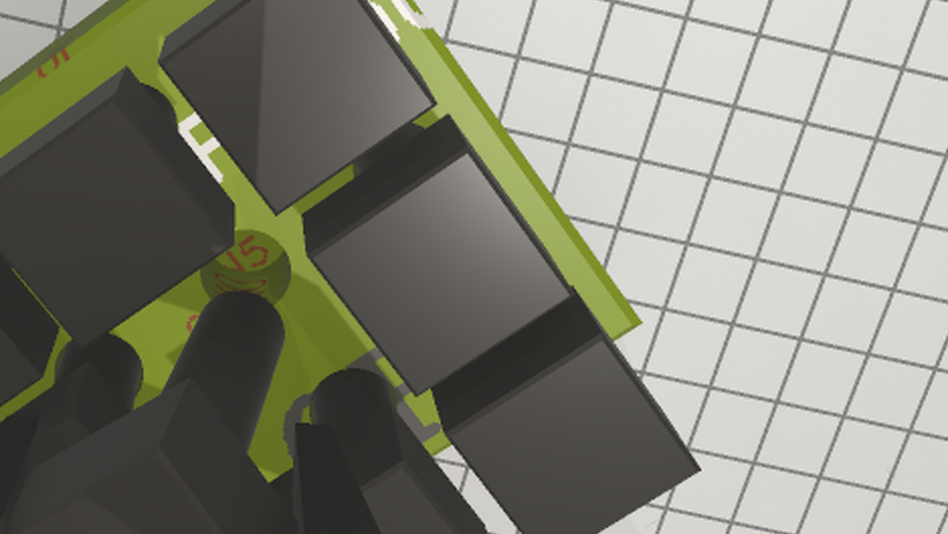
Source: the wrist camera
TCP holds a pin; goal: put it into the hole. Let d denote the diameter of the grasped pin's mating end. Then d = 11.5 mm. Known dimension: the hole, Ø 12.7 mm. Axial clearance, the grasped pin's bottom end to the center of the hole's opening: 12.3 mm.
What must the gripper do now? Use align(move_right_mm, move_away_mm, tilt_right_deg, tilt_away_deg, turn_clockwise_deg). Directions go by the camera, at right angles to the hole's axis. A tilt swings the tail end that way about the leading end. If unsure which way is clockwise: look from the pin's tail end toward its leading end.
align(0.4, -2.9, 10, 0, 0)

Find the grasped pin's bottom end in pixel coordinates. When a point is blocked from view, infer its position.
(242, 329)

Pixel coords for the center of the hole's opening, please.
(245, 272)

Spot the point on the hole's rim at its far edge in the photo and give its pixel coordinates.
(245, 314)

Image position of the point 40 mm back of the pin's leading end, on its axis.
(171, 500)

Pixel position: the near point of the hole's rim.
(246, 229)

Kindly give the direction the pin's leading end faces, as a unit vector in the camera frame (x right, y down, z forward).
[0.18, -0.26, 0.95]

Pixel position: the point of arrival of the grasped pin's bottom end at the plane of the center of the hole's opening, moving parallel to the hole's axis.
(242, 291)

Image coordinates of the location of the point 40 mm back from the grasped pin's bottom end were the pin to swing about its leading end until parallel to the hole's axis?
(239, 501)
